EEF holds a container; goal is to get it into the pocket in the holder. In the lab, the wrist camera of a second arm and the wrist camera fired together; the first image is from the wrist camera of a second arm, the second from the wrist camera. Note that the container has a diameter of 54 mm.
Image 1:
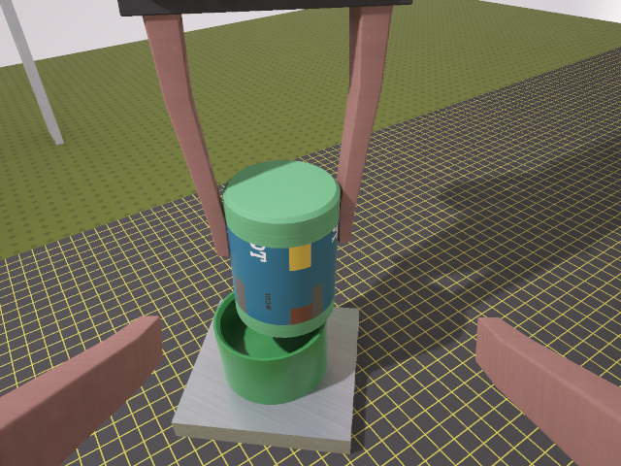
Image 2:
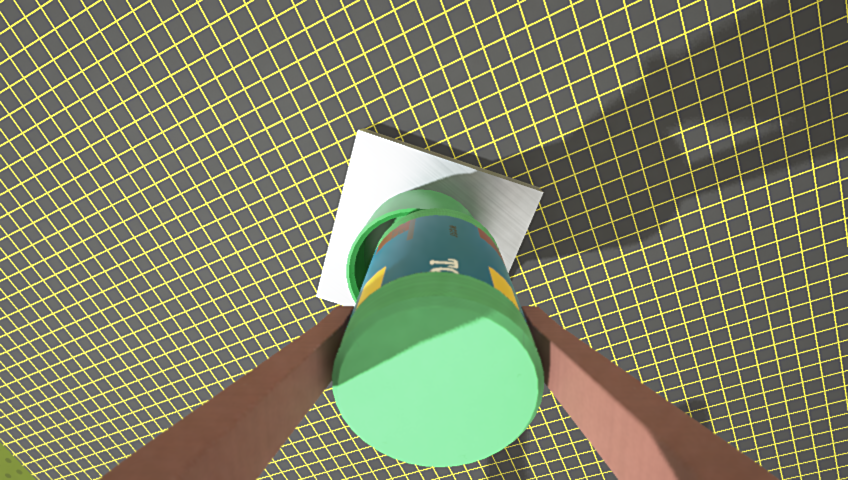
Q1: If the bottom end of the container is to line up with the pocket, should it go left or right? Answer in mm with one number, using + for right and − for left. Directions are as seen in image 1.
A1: -9.1
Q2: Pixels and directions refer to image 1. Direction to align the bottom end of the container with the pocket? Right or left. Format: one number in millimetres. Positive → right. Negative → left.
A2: -9.1
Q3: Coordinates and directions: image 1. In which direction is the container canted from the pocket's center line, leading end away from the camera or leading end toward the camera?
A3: Away
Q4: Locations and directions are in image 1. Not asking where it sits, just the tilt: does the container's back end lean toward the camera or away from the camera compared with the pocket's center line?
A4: Toward
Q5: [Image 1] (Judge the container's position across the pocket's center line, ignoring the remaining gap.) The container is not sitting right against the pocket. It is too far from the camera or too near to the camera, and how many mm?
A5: Too far from the camera, by 6.1 mm.
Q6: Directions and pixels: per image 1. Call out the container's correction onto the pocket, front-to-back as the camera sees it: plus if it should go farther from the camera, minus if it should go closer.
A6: -6.1 mm
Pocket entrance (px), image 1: (269, 315)
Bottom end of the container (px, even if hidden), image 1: (285, 302)
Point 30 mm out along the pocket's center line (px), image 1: (264, 273)
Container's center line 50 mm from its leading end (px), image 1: (283, 229)
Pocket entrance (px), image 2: (415, 277)
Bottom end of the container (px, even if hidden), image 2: (437, 268)
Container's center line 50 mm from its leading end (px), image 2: (437, 336)
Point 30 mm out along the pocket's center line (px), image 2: (407, 311)
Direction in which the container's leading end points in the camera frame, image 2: [0.03, -0.37, 0.93]
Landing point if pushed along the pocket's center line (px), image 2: (437, 265)
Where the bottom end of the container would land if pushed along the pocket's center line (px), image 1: (285, 306)
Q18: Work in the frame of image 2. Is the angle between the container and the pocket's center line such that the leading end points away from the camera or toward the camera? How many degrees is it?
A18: Toward, 1°
